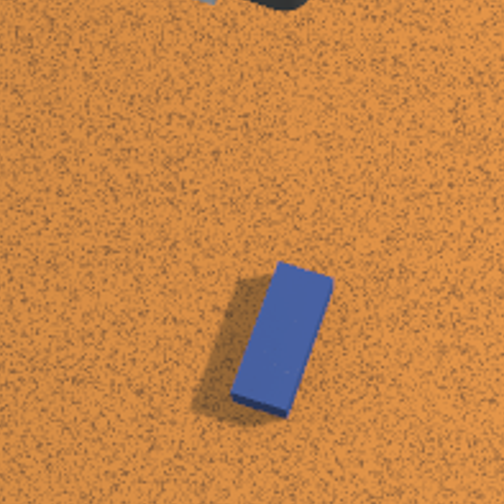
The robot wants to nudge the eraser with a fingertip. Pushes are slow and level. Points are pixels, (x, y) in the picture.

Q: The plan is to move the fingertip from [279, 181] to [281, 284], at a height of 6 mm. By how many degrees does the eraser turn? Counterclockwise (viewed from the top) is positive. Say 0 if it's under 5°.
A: 0
